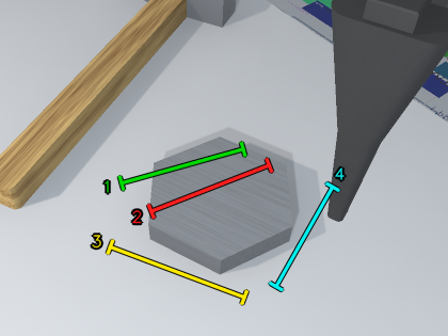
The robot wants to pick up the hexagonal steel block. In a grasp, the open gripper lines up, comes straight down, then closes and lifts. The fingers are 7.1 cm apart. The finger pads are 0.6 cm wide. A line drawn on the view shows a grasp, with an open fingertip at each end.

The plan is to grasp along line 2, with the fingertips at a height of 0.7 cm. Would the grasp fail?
Yes.
